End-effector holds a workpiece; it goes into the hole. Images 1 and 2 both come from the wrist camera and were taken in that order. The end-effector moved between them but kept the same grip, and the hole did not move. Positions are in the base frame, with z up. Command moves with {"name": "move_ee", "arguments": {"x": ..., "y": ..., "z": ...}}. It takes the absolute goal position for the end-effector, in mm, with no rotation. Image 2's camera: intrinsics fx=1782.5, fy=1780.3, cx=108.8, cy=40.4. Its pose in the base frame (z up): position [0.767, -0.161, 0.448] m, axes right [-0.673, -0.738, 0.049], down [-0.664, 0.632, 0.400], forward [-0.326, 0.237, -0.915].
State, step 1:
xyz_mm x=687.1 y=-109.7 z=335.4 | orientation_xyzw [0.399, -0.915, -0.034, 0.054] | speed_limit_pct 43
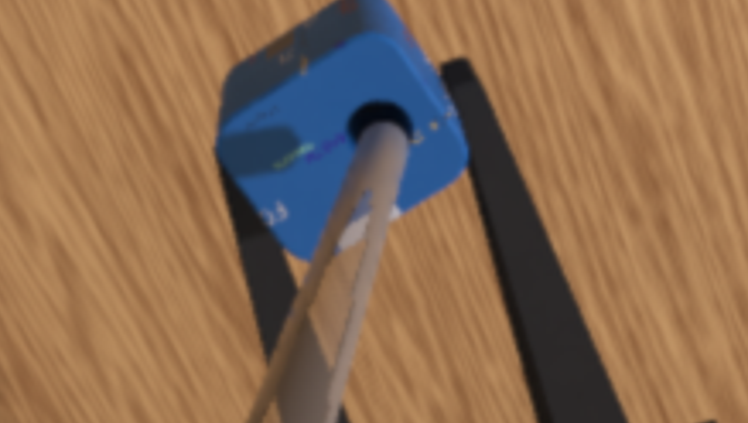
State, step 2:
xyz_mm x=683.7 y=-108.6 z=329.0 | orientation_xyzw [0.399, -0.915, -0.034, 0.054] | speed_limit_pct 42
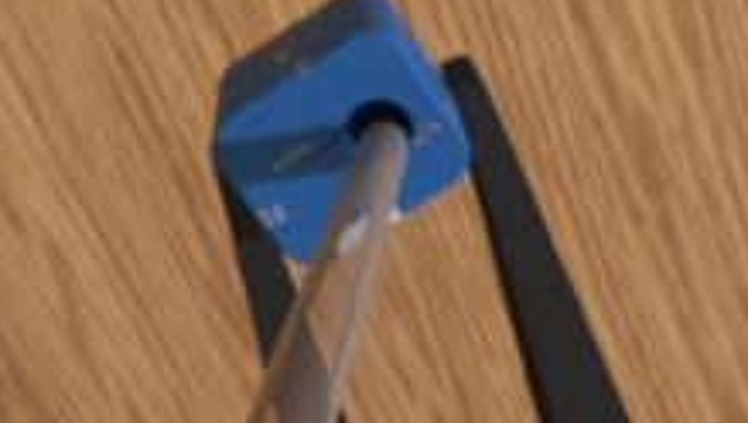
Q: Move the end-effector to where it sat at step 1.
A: {"name": "move_ee", "arguments": {"x": 687.1, "y": -109.7, "z": 335.4}}
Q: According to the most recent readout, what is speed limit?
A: 42%
